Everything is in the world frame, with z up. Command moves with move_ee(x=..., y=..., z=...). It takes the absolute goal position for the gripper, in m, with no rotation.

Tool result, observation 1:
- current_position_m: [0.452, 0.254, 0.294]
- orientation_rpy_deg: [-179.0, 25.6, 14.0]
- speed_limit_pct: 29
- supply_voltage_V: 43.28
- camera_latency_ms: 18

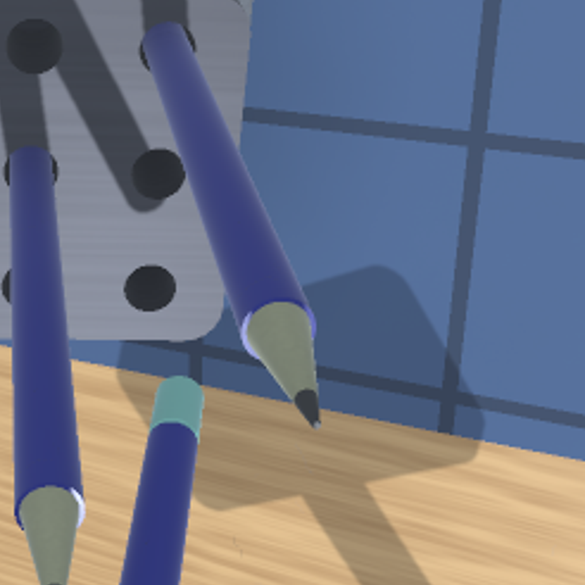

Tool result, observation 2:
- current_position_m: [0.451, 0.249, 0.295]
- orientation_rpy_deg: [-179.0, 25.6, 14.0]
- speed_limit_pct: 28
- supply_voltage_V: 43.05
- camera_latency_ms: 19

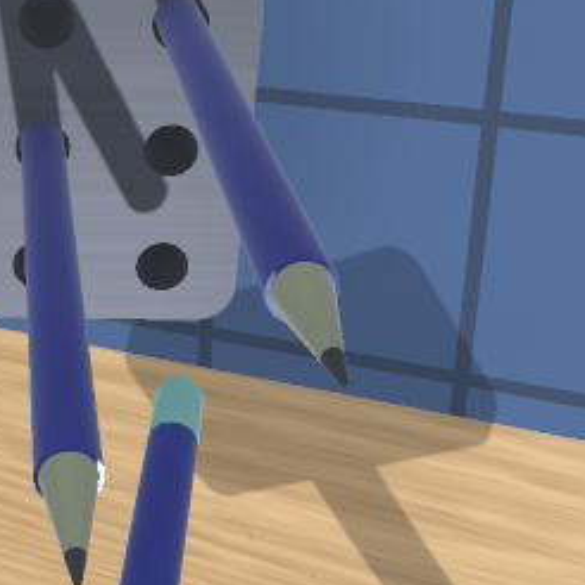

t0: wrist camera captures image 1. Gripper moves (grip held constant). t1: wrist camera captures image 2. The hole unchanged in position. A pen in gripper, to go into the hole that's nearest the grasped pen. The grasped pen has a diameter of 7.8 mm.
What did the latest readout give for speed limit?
28%

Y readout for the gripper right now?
0.249 m

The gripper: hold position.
move_ee(x=0.451, y=0.249, z=0.295)
